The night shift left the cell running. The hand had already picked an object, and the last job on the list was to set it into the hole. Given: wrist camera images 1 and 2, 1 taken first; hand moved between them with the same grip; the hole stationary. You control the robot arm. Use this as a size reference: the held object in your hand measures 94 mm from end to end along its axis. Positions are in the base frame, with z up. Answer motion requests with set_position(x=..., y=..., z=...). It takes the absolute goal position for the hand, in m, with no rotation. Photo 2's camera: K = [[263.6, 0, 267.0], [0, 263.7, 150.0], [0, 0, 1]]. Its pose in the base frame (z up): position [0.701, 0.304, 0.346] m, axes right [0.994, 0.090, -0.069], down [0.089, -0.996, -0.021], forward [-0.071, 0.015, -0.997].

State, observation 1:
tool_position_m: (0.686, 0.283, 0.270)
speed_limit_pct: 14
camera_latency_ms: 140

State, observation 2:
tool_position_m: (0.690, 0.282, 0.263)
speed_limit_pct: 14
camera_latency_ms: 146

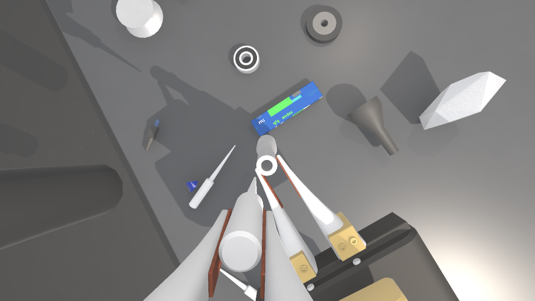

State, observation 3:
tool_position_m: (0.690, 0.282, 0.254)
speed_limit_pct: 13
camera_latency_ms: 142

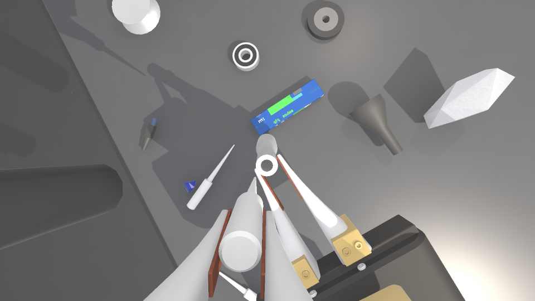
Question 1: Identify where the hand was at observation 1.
(0.686, 0.283, 0.270)
